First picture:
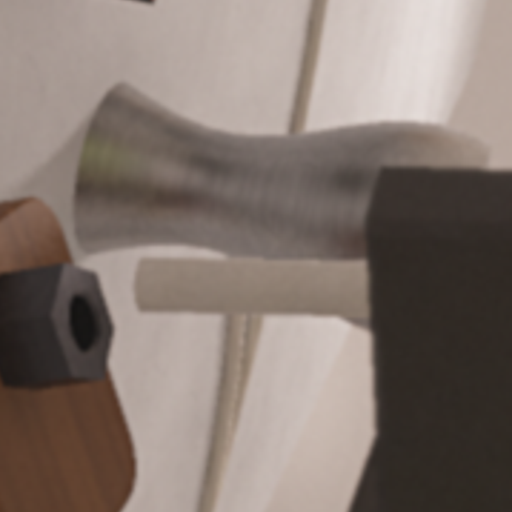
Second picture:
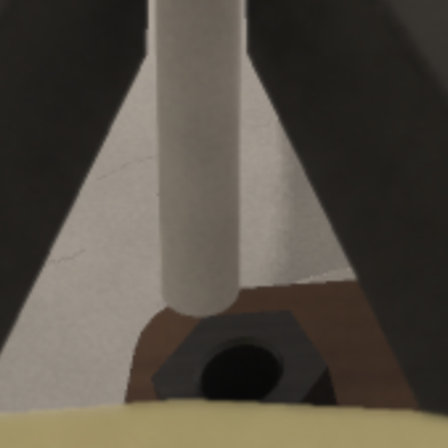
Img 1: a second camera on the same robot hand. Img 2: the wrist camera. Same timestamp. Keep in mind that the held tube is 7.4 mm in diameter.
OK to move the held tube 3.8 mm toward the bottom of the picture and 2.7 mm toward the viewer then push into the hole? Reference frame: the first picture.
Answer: No. Tilt the held tube's rear end 10° toward the top of the picture and 6° toward the viewer, pivoting on its tip. Then make that move, and slide it straight in.
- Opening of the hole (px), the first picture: (85, 322)
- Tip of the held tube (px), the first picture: (142, 284)
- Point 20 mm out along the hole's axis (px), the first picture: (233, 299)
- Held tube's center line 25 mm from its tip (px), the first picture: (333, 289)
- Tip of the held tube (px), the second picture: (199, 287)
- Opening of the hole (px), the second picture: (238, 372)
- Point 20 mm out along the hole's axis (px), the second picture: (193, 212)
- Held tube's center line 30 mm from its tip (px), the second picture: (198, 26)
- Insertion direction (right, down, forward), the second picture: [0.20, 0.86, 0.46]
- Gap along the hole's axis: 7.2 mm
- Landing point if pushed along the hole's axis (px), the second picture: (215, 343)
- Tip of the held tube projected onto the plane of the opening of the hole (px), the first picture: (90, 292)
